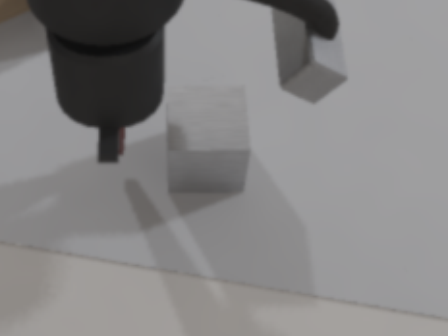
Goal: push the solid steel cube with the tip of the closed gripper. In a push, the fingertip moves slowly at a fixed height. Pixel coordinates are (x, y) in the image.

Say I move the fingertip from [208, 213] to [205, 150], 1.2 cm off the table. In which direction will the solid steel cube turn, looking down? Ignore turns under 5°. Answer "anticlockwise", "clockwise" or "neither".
neither
